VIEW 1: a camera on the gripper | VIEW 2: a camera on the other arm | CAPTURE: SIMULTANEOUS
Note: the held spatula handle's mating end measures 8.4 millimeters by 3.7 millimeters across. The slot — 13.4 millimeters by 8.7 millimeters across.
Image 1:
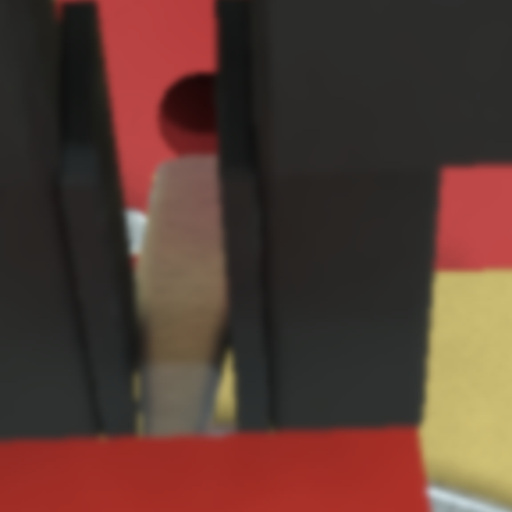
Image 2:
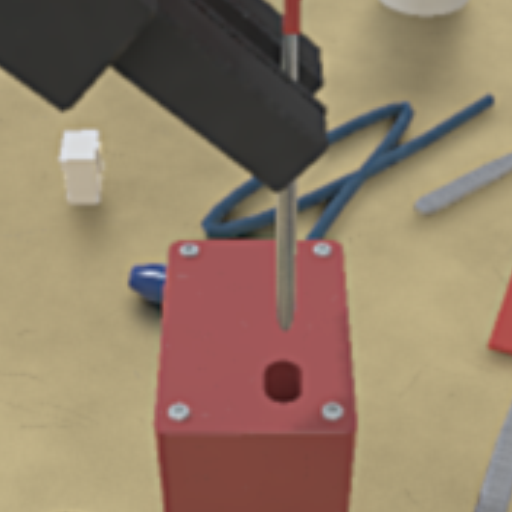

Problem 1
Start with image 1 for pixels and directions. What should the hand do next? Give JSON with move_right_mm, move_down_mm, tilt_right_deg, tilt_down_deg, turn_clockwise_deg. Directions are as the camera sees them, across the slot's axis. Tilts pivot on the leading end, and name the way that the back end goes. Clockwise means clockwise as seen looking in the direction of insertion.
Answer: {"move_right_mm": 2.0, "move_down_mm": -0.1, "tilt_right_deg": 0, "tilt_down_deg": 0, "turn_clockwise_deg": 0}
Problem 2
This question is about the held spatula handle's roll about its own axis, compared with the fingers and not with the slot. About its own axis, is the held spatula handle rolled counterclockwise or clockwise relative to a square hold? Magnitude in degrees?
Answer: 0 deg
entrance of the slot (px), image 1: (227, 117)
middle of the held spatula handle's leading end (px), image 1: (202, 168)
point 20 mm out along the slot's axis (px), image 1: (225, 168)
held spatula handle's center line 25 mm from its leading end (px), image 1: (194, 244)
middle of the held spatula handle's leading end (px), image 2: (284, 323)
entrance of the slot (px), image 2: (283, 381)
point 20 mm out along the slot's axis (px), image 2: (284, 314)
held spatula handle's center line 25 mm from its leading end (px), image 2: (286, 227)
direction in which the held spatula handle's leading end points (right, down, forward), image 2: [0.01, 0.66, 0.75]
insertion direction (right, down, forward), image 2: [0.01, 0.66, 0.75]
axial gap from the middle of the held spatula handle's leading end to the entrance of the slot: 19.5 mm
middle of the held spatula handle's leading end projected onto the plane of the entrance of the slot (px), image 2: (283, 387)
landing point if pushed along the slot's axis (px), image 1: (207, 118)
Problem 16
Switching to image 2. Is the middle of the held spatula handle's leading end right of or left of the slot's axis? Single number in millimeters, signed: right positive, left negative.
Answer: 0.1
